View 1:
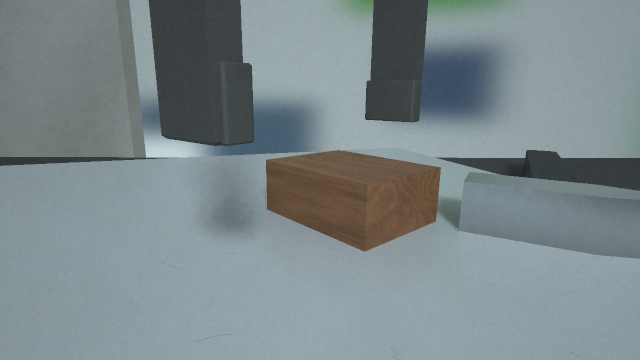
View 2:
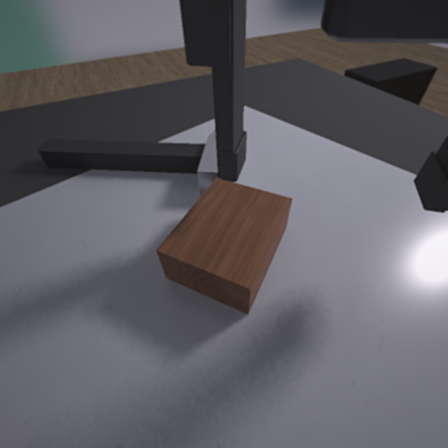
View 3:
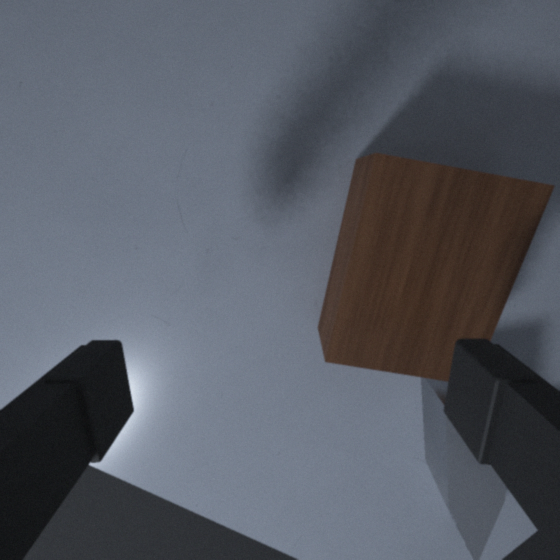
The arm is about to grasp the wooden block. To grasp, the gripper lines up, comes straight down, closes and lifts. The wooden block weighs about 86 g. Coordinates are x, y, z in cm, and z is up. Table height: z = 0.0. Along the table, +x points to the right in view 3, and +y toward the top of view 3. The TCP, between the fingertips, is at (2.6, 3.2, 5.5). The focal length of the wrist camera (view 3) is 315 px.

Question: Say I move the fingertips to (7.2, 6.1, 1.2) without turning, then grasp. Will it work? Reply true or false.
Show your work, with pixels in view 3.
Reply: Open fingertips: (277, 257) and (519, 255)
Their height above the table: 1.2 cm
Way in: clear.
The fingers overlap it by 1.9 cm from their tips.
Width at the pads: 6.3 cm
Once gripped, the pads press on it about 5° from head-on.
Weight: about 86 g
Center of mass: (412, 270), 0.5 cm horizontally from the middle of where it's gripped
The pads can hold that.
Answer: true
